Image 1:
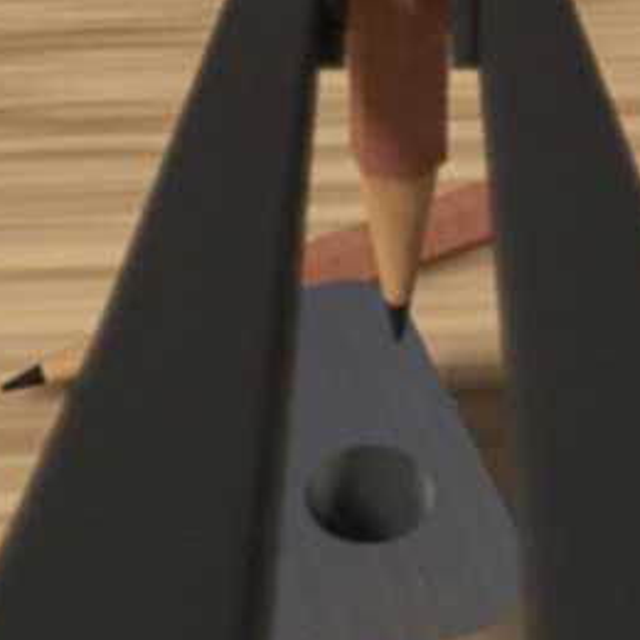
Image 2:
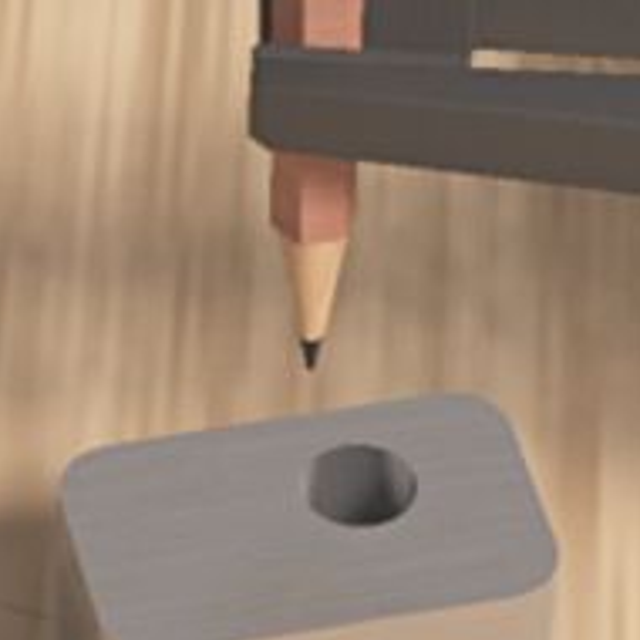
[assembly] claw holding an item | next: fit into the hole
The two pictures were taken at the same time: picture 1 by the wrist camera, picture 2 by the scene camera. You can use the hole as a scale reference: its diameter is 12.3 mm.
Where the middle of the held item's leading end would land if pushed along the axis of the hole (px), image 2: (306, 461)
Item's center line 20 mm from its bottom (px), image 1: (398, 164)
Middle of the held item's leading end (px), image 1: (398, 339)

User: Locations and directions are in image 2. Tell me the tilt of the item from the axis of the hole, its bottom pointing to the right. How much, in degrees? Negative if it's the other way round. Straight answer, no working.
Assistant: 1

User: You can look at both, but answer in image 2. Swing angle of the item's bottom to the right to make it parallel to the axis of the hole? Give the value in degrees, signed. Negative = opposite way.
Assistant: -1

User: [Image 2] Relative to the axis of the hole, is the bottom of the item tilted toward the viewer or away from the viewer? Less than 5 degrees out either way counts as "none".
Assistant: none
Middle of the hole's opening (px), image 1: (369, 492)
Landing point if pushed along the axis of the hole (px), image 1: (400, 447)
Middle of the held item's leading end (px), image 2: (310, 368)
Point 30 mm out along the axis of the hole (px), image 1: (360, 239)

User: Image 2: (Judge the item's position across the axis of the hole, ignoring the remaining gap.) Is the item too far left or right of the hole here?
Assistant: left

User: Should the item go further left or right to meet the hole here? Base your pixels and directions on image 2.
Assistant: right
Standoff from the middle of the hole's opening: 1.37 cm
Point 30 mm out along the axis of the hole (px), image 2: (368, 278)
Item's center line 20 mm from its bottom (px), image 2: (312, 224)
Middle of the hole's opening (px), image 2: (359, 485)
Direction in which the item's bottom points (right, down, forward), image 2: [-0.03, 0.68, 0.73]

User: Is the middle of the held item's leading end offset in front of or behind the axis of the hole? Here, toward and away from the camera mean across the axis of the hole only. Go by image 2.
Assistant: Behind
